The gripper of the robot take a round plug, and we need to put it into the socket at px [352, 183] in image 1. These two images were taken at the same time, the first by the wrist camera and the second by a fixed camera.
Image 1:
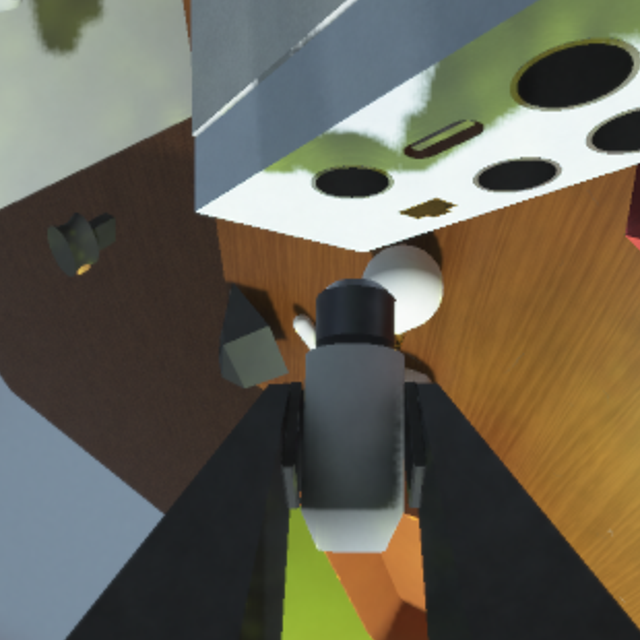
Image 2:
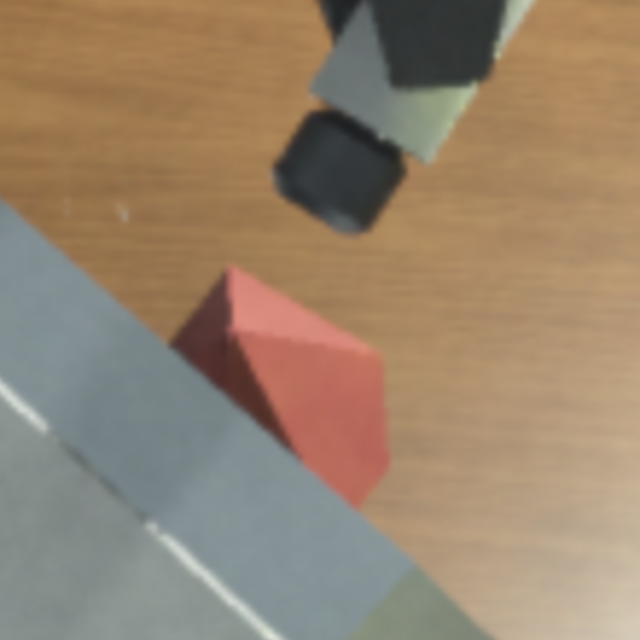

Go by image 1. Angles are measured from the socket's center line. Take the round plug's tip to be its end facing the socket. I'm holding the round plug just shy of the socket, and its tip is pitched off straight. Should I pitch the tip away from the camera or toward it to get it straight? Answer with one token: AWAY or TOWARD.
TOWARD
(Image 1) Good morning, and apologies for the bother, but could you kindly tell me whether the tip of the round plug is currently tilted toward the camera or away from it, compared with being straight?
Away
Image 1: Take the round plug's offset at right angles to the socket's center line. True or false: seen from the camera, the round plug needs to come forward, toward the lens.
False
